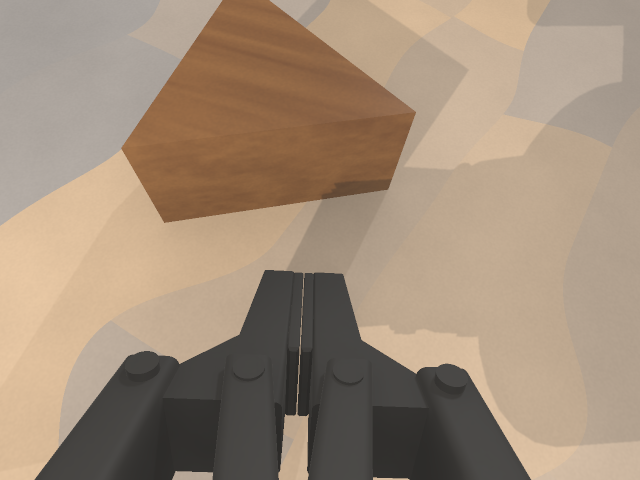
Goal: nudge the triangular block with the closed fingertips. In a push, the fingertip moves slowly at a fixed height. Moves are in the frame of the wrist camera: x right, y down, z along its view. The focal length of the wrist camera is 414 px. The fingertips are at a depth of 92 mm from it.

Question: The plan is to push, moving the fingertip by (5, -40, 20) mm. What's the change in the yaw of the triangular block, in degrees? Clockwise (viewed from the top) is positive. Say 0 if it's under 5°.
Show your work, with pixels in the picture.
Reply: The push goes from (302, 302) to (322, 145).
In the picture, it goes mostly up.
The center of mass is at (265, 118). Projected to the push's height, it's at (266, 132).
The push's line passes right of the center of mass.
Pushing up, right of the center of mass, turns it counterclockwise.
Answer: -21

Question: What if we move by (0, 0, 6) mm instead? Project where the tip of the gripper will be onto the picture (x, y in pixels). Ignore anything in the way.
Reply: (303, 300)

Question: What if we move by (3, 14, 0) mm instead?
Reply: (314, 364)

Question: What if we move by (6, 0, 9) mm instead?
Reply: (328, 296)
